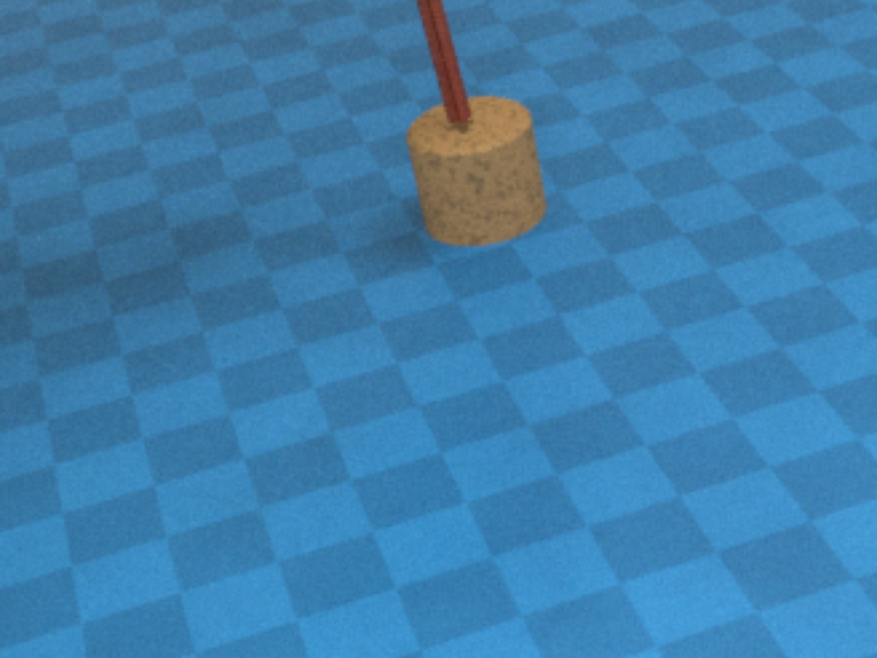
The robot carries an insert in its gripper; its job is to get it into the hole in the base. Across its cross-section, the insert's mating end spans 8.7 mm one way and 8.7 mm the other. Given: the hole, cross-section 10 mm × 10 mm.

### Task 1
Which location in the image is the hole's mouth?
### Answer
(462, 127)

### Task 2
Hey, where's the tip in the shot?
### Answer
(462, 121)

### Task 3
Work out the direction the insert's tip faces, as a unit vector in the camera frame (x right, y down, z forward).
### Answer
[0.22, 0.90, 0.37]

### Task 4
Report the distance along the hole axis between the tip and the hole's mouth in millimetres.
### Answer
2.1 mm

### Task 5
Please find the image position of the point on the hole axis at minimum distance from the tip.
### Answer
(461, 122)

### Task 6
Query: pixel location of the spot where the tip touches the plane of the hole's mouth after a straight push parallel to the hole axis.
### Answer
(463, 126)

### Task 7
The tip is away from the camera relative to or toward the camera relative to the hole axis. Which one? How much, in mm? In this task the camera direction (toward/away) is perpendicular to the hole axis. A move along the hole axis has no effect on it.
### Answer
Unclear from this view: probably between 4.0 mm toward and 6.0 mm away. A closer look or another angle would help.

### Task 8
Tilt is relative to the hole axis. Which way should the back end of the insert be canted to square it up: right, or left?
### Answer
It should be canted right.

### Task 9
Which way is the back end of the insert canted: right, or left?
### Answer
It's canted left.

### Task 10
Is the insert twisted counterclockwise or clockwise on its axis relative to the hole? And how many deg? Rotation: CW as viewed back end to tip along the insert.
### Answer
Hard to tell from this view: probably between 34° clockwise and 20° counterclockwise. A closer look or another angle would help.

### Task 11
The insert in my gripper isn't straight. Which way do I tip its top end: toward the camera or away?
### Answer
Toward the camera.

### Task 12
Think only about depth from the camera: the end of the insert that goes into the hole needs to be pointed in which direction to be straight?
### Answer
Away from the camera
